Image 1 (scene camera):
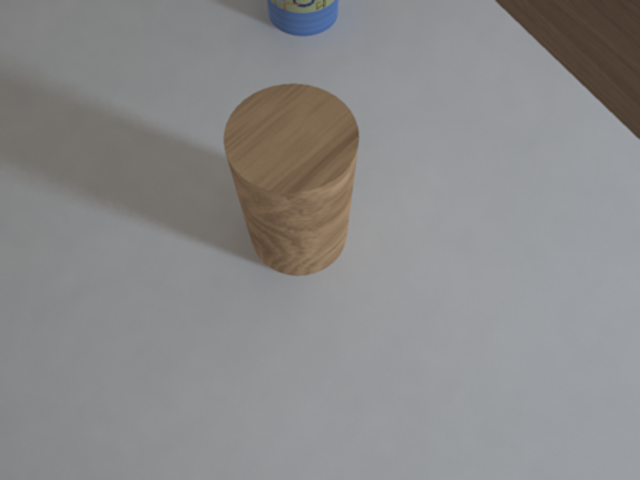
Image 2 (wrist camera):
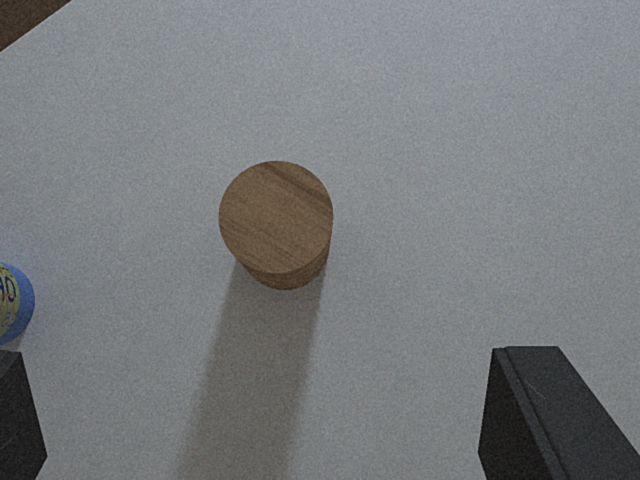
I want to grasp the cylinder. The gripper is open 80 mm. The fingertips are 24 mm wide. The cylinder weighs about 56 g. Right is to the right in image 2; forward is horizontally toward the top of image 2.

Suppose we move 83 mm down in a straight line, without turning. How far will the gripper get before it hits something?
All the way
